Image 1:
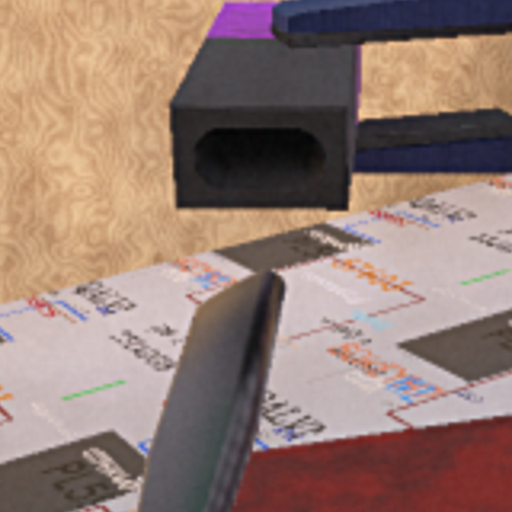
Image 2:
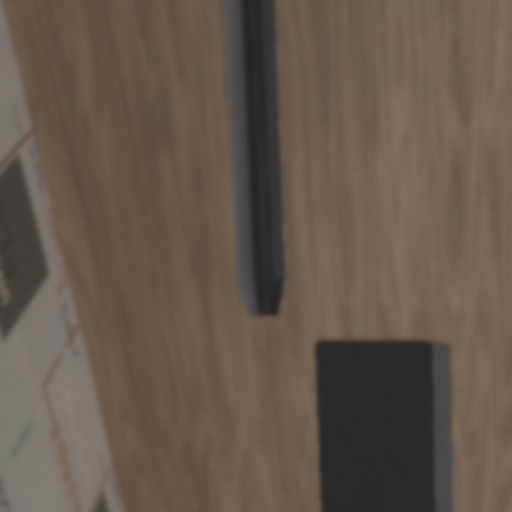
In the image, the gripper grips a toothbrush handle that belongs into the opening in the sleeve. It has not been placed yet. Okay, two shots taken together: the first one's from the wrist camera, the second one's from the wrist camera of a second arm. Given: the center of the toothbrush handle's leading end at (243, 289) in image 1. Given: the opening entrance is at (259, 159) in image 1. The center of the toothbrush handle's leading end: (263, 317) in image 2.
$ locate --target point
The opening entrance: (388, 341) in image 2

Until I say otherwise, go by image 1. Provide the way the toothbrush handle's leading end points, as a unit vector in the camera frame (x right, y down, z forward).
[-0.03, -0.44, 0.90]

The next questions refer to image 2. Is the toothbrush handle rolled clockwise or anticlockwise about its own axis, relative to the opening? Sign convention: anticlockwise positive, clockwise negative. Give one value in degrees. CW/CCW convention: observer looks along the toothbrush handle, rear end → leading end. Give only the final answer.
28

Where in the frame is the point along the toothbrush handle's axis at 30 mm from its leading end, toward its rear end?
(250, 33)

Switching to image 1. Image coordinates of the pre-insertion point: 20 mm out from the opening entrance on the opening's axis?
(243, 214)

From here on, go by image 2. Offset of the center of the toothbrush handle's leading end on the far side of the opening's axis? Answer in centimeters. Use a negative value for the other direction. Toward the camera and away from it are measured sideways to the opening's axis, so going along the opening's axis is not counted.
0.53

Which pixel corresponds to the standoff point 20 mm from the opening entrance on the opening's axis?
(384, 153)

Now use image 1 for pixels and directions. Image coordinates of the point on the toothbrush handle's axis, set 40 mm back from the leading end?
(202, 443)

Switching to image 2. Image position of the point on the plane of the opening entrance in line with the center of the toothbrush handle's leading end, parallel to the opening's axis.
(264, 341)

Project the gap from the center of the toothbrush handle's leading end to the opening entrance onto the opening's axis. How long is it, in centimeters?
0.27 cm

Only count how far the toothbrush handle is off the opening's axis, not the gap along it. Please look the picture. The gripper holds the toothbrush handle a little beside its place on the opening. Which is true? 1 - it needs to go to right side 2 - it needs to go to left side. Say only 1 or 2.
1

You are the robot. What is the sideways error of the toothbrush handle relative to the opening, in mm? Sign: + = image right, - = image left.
-13.6 mm

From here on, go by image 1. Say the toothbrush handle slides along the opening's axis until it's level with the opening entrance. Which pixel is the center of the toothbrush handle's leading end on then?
(245, 281)
